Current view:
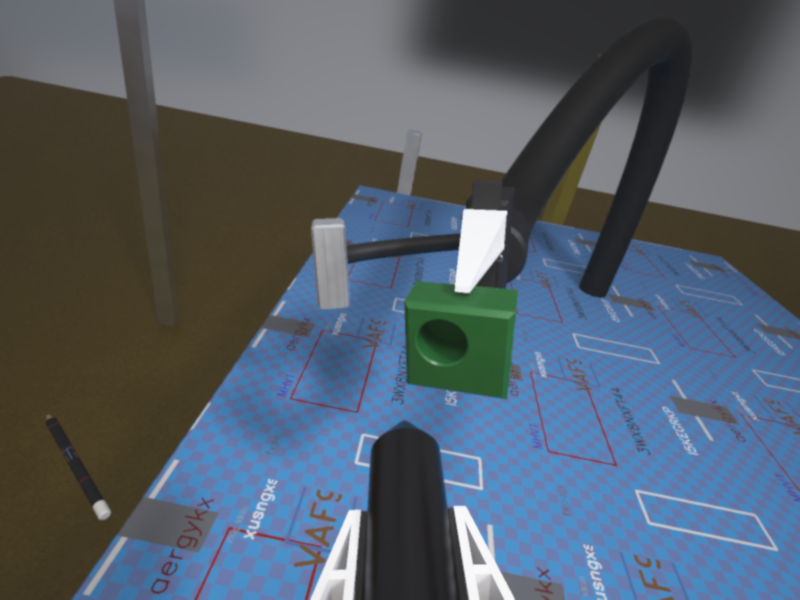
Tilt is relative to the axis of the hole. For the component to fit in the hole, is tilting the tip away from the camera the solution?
No
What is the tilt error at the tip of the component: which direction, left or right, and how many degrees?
Left, 17°
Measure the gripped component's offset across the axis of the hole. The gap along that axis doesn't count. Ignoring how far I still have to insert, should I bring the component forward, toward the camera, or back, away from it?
I should bring it back.
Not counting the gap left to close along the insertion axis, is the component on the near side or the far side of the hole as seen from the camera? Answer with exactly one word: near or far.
near
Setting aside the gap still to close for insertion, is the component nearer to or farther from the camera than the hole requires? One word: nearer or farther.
nearer
